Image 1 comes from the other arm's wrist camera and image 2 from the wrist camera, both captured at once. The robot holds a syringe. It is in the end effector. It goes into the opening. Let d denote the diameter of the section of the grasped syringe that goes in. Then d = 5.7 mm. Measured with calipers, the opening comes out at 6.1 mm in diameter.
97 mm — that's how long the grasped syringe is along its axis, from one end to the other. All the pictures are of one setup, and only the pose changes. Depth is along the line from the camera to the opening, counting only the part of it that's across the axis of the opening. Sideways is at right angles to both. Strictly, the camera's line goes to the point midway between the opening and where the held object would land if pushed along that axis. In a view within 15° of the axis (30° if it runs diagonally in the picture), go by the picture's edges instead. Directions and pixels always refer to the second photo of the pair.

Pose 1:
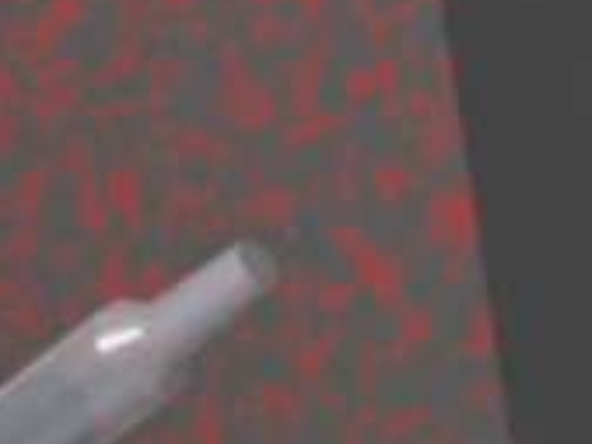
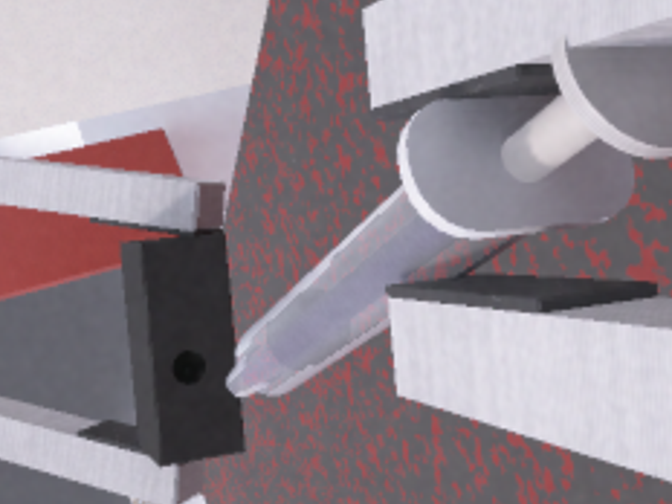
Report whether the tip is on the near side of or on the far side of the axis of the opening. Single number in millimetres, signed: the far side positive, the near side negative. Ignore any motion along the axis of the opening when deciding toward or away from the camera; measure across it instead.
+1.0
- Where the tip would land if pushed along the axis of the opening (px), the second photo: [197, 363]

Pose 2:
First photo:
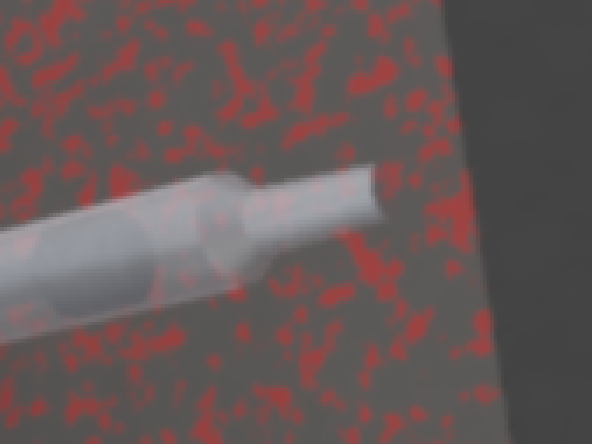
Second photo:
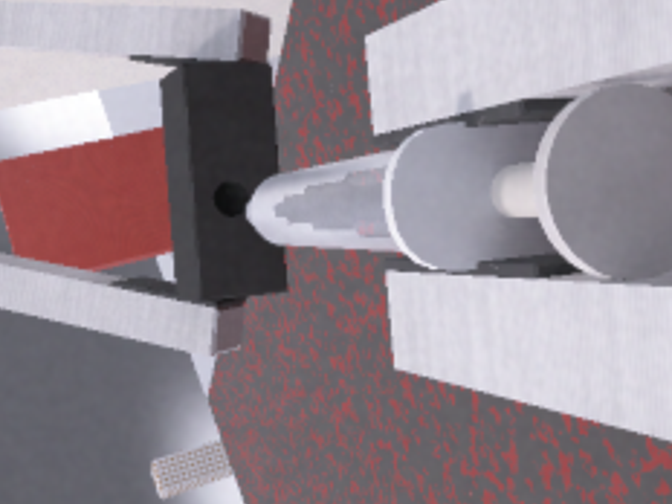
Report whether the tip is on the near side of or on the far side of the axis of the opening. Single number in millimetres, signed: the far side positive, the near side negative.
+1.1
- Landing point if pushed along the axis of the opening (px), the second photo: [239, 213]

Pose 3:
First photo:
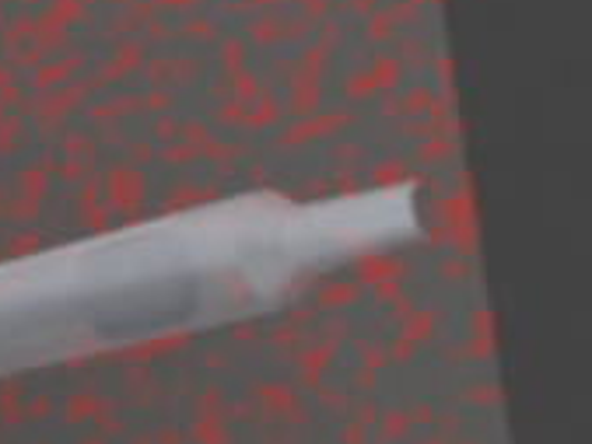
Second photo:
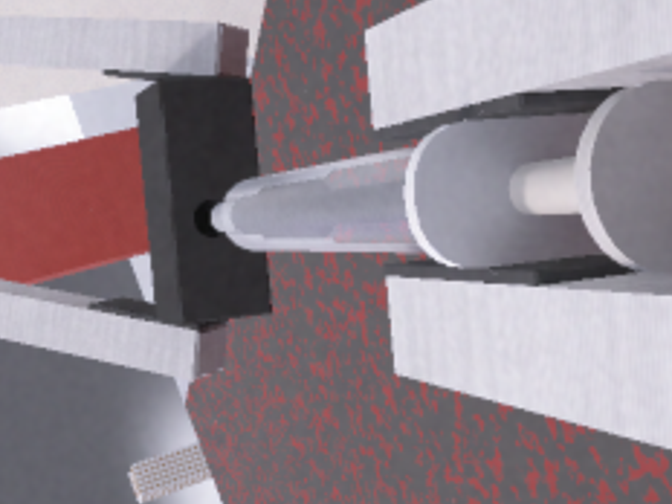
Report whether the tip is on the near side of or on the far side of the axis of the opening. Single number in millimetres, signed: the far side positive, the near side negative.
0.0
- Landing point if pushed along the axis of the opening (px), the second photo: [211, 218]

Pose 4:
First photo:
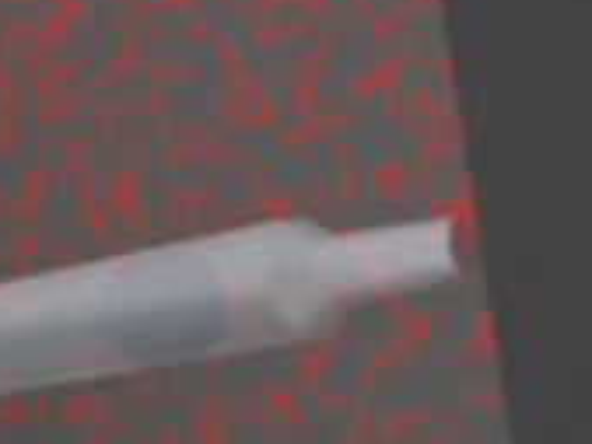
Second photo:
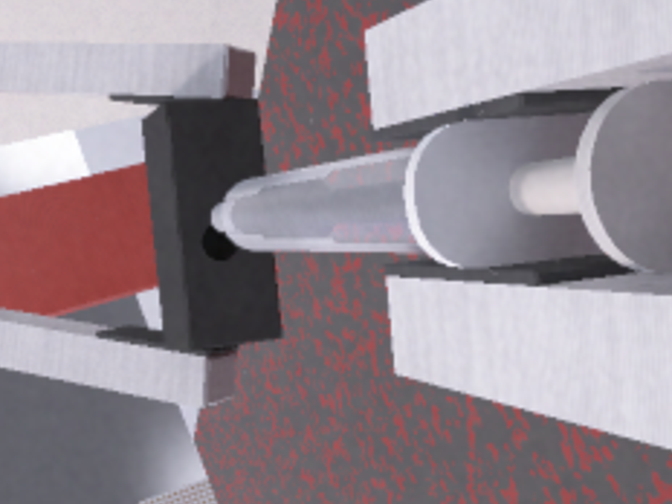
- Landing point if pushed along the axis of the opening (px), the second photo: [217, 219]

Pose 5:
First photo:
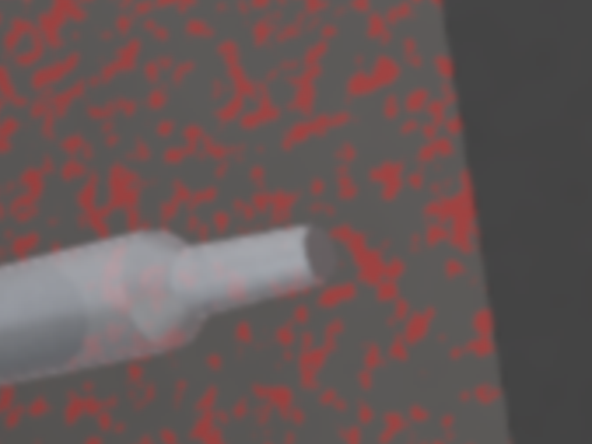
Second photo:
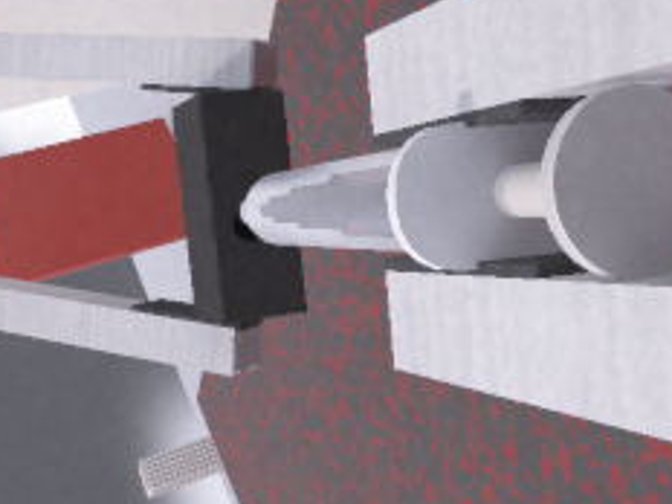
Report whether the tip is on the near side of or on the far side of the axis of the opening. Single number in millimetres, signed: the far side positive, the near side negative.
-4.1
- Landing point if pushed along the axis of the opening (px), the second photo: [225, 213]

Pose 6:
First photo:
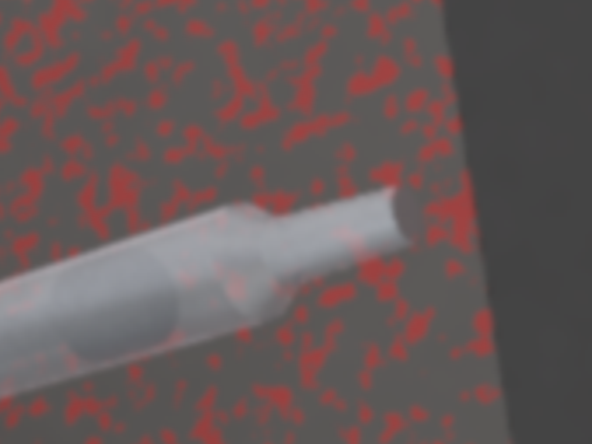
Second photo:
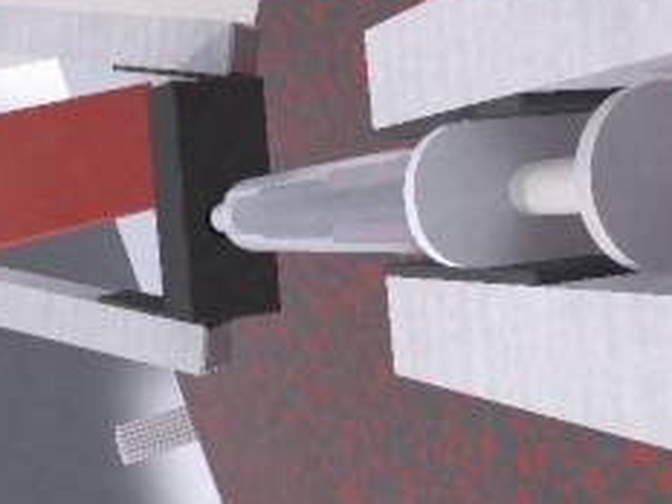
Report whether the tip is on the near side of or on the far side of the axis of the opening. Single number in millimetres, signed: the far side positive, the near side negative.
-2.2
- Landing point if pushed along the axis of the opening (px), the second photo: [210, 216]
